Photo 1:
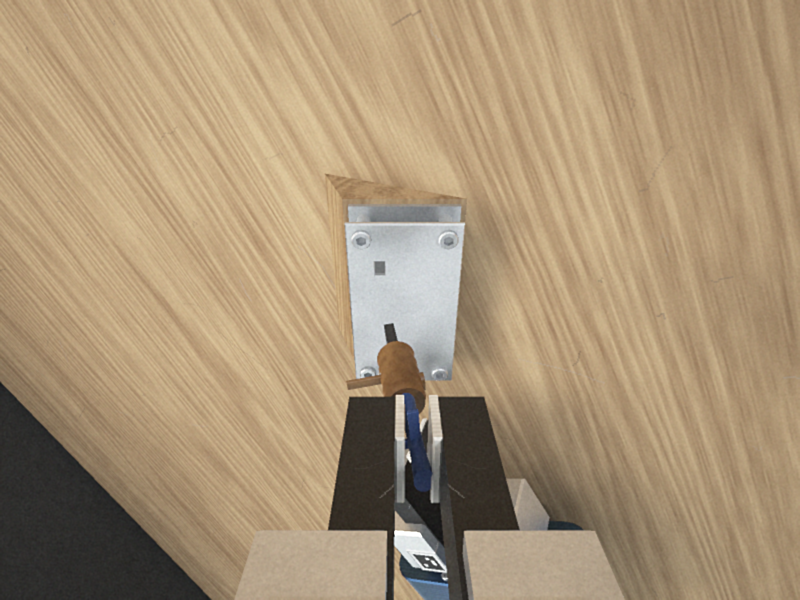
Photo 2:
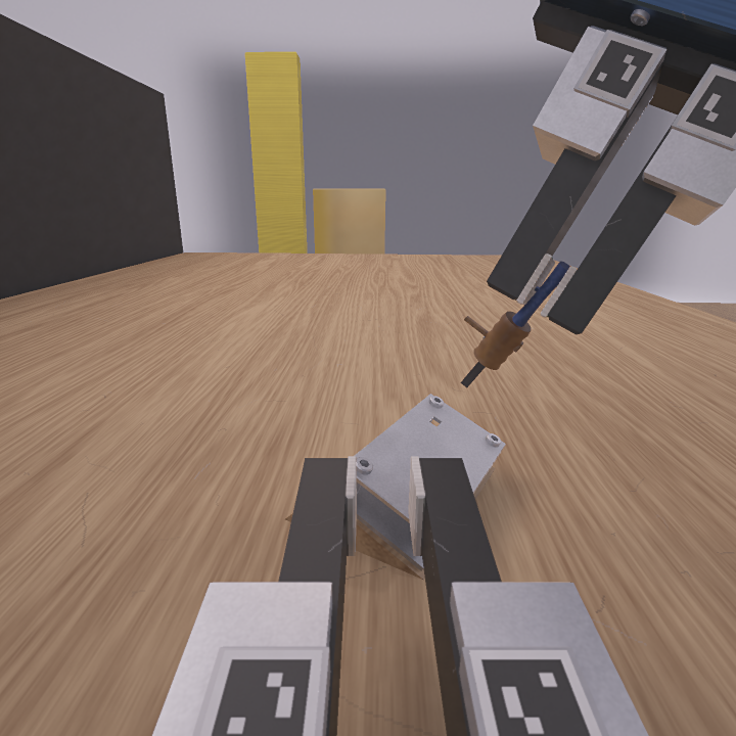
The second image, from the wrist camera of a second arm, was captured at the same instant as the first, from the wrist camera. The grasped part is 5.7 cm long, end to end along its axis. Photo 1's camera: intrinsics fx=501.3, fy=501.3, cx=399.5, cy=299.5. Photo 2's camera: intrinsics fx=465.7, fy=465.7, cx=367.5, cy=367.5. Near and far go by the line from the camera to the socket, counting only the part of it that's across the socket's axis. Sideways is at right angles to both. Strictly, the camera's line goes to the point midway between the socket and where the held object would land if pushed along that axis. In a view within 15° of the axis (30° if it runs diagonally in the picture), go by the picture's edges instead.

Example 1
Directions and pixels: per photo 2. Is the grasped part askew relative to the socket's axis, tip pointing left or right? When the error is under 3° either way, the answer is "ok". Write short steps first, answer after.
Tip at (465, 383)
50 mm back along its center line: (552, 282)
If it were straight, that would be at (531, 268)
The difference has a component of 24.6 px right
At about 3.04 px/mm, that's 24.6 / 3.04 = 8.1 mm
Its back end leans asin(8.1 / 50) = 9° that way, so its tip points left
Answer: left
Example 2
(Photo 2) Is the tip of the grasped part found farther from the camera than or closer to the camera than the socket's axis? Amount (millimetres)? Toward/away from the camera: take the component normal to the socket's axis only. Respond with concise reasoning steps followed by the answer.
Photo 2: tip at (465, 383), socket at (435, 421)
Photo 1: tip at (389, 329), socket at (379, 268)
Let g be the gap along the axis, d the offset away from photo 2's camera, and s the offset to the right in photo 2
s ≈ 2.8 mm
In photo 2 it looks 18.9 mm out along the axis: 0.85 g + 0.53 d = 18.9
In photo 1 it looks 19.6 mm out along the axis: 0.54 g - 0.82 d - 0.19 s = 19.6
Solving: g = 26.6 mm, d = -7.0 mm
Answer: 7.0 mm closer
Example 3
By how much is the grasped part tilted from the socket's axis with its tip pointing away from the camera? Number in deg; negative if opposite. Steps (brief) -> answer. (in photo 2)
If it were straight, the grasped part would be seen about 64° from end-on
It's seen about 63° from end-on
Its back end leans 64 - 63 = 1° closer to the camera, so its tip points farther from the camera
Answer: 1
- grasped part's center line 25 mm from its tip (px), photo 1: (402, 384)
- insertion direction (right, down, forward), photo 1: [0.00, -0.59, 0.81]
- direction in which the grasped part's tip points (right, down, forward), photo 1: [-0.16, -0.59, 0.79]
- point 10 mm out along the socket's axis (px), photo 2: (445, 404)
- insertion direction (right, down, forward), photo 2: [-0.34, 0.79, 0.50]
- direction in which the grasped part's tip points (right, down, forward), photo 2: [-0.47, 0.70, 0.55]
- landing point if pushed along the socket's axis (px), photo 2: (437, 432)
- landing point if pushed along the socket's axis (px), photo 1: (390, 283)
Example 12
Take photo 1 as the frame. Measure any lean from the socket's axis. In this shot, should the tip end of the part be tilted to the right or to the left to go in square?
It should be tilted to the right.
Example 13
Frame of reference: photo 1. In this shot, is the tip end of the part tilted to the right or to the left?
It's tilted to the left.
